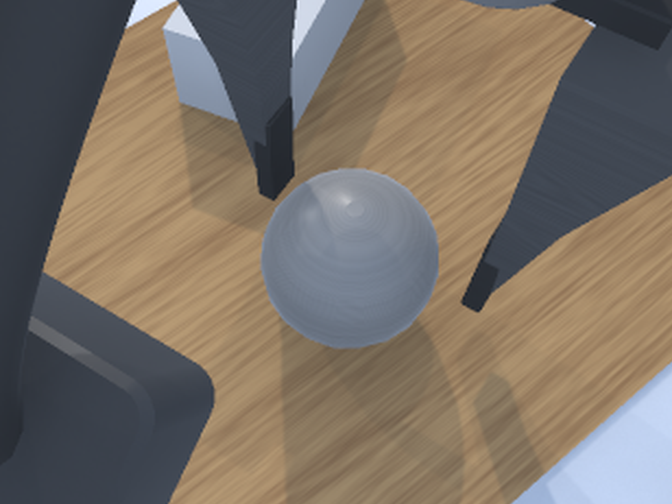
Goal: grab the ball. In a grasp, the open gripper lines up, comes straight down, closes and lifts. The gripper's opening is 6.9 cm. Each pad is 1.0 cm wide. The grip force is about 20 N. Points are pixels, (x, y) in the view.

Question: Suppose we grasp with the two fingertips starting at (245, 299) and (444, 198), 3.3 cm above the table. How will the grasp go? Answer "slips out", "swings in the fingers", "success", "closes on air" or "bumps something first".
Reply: success
